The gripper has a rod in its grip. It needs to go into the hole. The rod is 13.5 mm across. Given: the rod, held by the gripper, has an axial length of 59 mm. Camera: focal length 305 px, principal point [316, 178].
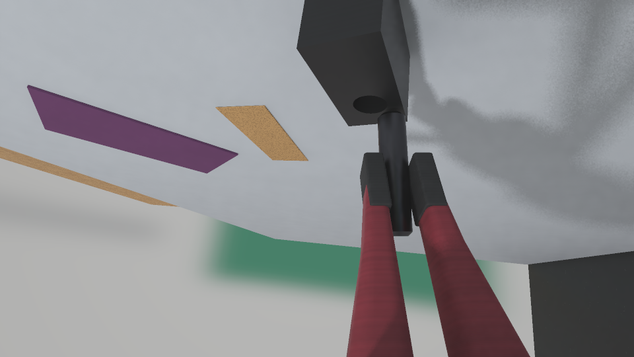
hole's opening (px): [369, 105]
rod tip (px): [391, 114]
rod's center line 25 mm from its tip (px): [393, 163]
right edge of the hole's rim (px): [387, 105]
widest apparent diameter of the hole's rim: 34 px
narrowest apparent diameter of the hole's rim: 18 px
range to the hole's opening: 15.7 cm
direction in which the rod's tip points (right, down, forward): [0.00, -0.98, 0.21]
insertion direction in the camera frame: [0.12, -0.95, 0.29]
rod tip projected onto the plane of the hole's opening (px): [391, 109]
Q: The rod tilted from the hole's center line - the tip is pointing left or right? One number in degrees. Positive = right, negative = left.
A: -6
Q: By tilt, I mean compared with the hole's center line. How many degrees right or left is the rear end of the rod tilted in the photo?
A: 6° right.
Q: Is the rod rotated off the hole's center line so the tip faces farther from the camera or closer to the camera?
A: closer
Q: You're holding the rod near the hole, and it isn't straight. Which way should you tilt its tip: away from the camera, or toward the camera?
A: away
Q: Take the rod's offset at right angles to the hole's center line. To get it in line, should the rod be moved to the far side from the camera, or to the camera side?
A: To the camera side, 4.1 mm.
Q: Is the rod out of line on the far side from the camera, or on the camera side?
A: On the far side from the camera, 4.1 mm.
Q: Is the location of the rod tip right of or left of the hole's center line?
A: right
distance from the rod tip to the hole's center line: 11.4 mm
